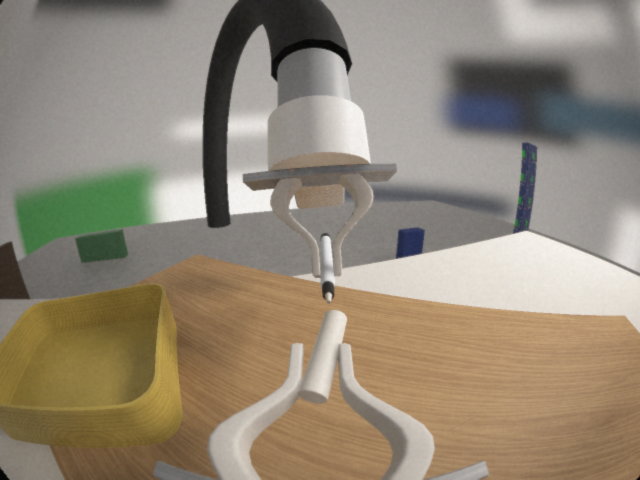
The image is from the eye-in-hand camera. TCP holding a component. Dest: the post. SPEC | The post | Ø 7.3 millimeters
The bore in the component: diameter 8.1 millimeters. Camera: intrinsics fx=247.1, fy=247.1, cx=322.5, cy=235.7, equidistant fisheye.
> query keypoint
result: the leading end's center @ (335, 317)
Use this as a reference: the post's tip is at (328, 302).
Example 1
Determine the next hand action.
Tilt the component's back end 14 deg right and 9 deg toward the camera, pivoting on its leading end. Shift the component 2.8 mm left and 3.3 mm toward the camera. Then slide it straight on.
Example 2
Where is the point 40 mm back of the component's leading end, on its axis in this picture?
(315, 387)
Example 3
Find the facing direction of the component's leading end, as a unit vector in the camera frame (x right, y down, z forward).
[0.23, -0.45, 0.86]
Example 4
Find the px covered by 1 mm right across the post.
1.9
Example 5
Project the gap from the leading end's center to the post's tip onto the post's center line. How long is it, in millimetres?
9.8 mm
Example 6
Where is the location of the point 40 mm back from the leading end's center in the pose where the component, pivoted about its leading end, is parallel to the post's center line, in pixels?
(340, 381)
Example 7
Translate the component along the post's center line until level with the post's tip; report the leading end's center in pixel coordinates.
(334, 306)
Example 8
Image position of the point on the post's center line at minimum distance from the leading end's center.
(329, 313)
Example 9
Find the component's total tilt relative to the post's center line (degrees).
17 deg
